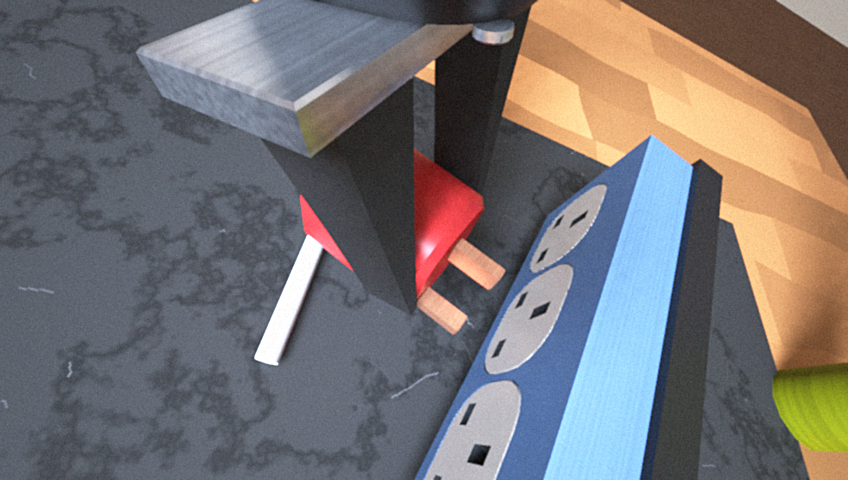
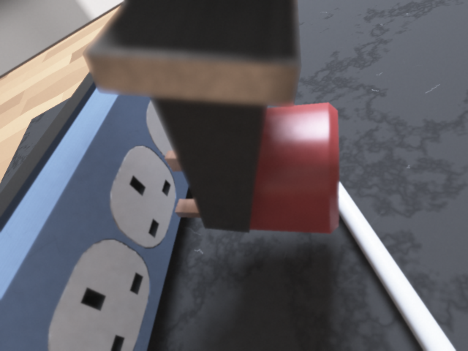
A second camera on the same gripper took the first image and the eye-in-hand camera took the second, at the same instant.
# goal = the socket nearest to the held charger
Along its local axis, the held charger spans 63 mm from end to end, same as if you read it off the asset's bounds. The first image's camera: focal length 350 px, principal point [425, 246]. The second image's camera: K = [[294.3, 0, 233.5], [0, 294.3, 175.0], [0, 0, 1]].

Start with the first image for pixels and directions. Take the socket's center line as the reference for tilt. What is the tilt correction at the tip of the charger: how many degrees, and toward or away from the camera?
9° away from the camera

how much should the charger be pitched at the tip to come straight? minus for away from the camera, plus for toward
-9°

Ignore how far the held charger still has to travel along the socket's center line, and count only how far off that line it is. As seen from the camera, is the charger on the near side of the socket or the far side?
near

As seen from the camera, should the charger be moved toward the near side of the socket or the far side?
far

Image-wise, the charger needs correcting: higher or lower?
Higher

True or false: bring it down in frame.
False
